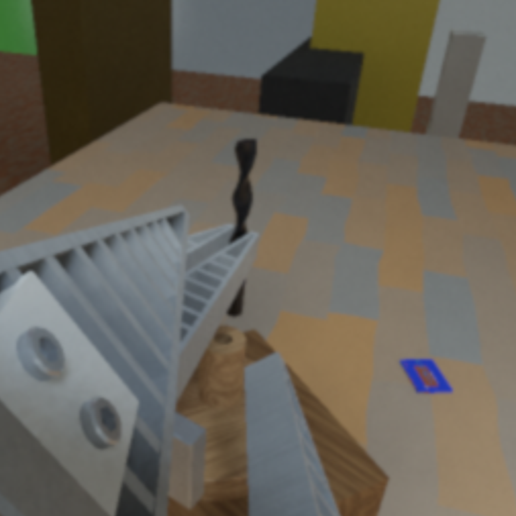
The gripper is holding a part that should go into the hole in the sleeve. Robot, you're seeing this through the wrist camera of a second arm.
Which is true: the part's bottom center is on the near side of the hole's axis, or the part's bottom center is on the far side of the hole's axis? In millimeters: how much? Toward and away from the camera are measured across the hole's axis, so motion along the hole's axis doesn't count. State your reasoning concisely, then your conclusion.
Bottom at (233, 312), hole at (223, 338)
Gap along the axis ≈ 14.3 mm
Pushed straight in, it lands at (231, 337)
Its miss has a component of 2.3 px to the far side
Scale that way ≈ 1.33 px/mm
Offset = 2.3 / 1.33 = 1.7 mm
Answer: far side, 1.7 mm
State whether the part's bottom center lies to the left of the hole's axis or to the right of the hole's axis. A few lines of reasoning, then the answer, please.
Bottom at (233, 312), hole at (223, 338)
Gap along the axis ≈ 14.3 mm
Pushed straight in, it lands at (231, 337)
Its miss has a component of 8.6 px right
Scale that way ≈ 2.14 px/mm
Offset = 8.6 / 2.14 = 4.0 mm
Answer: right
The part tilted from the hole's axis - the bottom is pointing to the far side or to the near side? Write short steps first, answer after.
Bottom at (233, 312)
50 mm back along its center line: (240, 217)
If it were straight, that would be at (240, 211)
The difference has a component of 5.2 px to the near side
At about 1.05 px/mm, that's 5.2 / 1.05 = 5.0 mm
Its top leans asin(5.0 / 50) = 6° that way, so its bottom points to the far side
Answer: far side
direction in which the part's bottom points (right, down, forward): [-0.04, 0.80, 0.59]
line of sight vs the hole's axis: 52°
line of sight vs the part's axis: 49°
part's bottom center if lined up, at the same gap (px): (224, 313)
